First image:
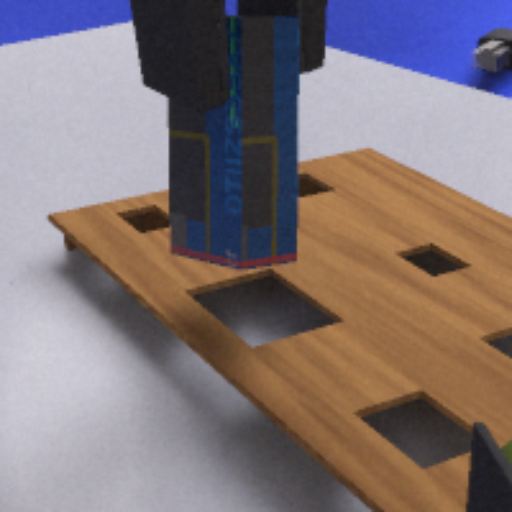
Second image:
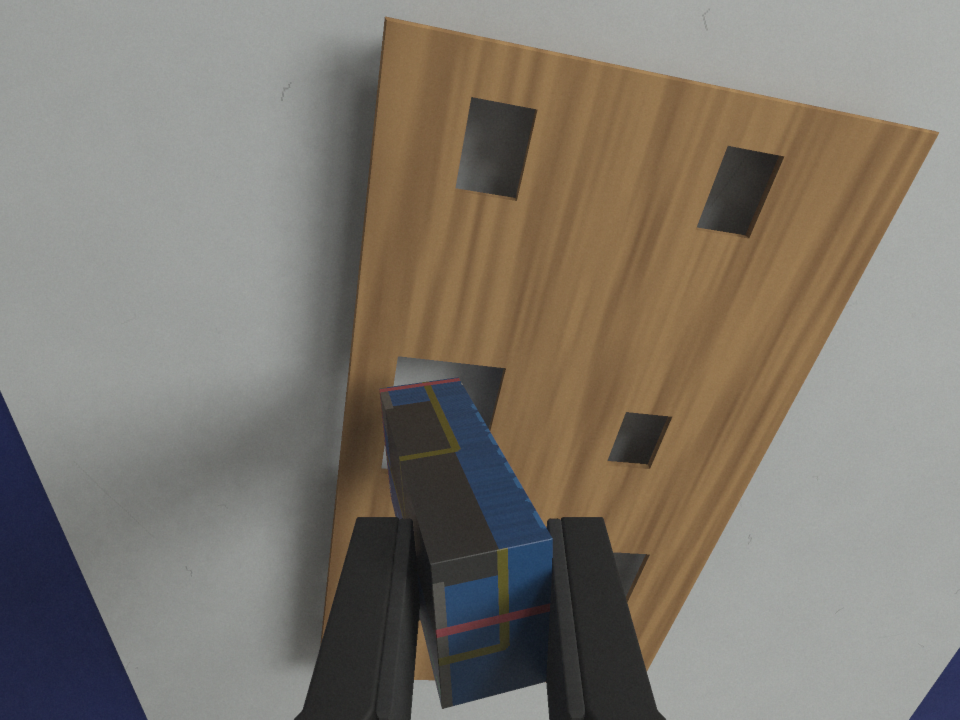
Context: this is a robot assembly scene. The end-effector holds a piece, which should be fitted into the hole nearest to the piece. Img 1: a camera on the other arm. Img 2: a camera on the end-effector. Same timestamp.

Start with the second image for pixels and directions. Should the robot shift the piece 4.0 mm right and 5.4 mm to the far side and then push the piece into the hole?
No. Swing the piece's back end 10° left and 9° to the far side, pivoting on its leading end. Turn it 11° clockwise, as seen from its back end. Then make that move, and push it straight in.

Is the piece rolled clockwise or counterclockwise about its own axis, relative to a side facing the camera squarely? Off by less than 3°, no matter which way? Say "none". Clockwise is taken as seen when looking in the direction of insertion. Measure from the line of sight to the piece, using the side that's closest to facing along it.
clockwise

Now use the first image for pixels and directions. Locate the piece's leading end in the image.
(232, 257)

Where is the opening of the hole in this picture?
(262, 305)

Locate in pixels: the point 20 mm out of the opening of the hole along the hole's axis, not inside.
(260, 226)

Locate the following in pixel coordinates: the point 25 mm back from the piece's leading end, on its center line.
(232, 149)

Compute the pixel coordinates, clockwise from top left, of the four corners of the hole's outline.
(183, 290), (270, 268), (344, 320), (252, 347)

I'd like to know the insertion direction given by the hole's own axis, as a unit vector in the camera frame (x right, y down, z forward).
[0.00, 0.90, 0.43]

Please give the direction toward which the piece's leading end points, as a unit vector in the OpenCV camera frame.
[-0.01, 0.98, 0.21]

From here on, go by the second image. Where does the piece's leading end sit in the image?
(423, 437)

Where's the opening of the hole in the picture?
(440, 423)

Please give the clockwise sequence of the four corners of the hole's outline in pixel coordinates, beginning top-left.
(397, 356), (506, 368), (477, 480), (380, 473)

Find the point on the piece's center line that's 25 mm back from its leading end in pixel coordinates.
(448, 504)

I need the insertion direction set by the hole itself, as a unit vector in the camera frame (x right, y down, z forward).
[-0.10, -0.53, 0.84]

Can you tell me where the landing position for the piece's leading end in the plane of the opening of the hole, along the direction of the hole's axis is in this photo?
(422, 405)

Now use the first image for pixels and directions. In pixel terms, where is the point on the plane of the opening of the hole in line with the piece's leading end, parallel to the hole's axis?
(234, 303)

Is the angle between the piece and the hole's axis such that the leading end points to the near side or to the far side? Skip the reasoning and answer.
near side

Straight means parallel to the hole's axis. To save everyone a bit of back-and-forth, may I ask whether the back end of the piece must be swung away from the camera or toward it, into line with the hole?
Toward
